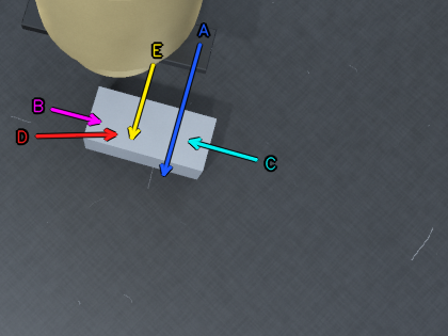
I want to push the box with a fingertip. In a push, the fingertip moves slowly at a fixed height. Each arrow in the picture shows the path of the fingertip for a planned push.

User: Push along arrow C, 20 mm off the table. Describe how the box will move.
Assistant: It slides along with almost no turn.
